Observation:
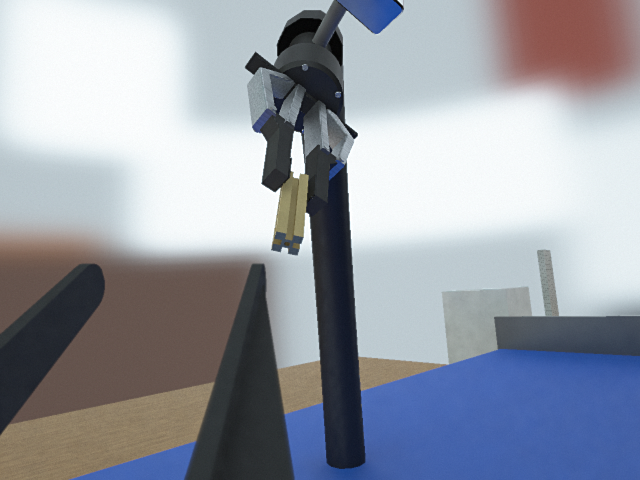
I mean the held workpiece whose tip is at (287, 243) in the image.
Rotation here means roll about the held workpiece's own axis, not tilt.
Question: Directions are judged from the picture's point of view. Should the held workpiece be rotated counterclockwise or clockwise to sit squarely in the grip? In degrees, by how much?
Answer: Clockwise, 24.1 degrees
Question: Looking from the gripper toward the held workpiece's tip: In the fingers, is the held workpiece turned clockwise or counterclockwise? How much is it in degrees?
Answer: Clockwise, 24.1 degrees
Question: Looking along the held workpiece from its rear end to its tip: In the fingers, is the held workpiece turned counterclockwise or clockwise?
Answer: Clockwise
